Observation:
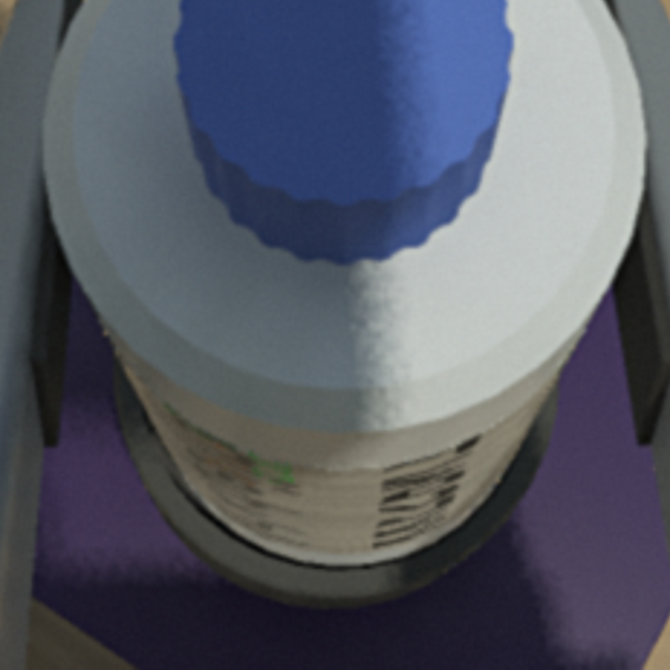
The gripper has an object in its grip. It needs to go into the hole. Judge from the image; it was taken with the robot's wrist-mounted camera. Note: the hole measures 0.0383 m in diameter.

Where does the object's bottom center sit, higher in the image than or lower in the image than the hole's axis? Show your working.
Bottom at (341, 373), hole at (336, 361)
Gap along the axis ≈ 2.0 mm
Pushed straight in, it lands at (340, 376)
Its miss has a component of 15.3 px toward the bottom of the picture
Scale that way ≈ 10.52 px/mm
Offset = 15.3 / 10.52 = 1.5 mm
=> lower
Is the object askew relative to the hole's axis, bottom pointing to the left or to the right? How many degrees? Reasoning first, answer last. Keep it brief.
Bottom at (341, 373)
50 mm back along its center line: (341, 231)
If it were straight, that would be at (371, 248)
The difference has a component of 29.2 px to the left
At about 14.34 px/mm, that's 29.2 / 14.34 = 2.0 mm
Its upper end leans asin(2.0 / 50) = 2° that way, so its bottom points to the right
=> 2° right
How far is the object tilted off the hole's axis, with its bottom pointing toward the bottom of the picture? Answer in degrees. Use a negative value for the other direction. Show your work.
Bottom at (341, 373)
50 mm back along its center line: (341, 231)
If it were straight, that would be at (371, 248)
The difference has a component of 16.6 px toward the top of the picture
At about 14.08 px/mm, that's 16.6 / 14.08 = 1.2 mm
Its upper end leans asin(1.2 / 50) = 1° that way, so its bottom points toward the bottom of the picture
=> 1
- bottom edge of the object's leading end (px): (343, 544)
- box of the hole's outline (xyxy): [138, 169, 534, 569]
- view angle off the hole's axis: 10°
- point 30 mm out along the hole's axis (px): (351, 294)
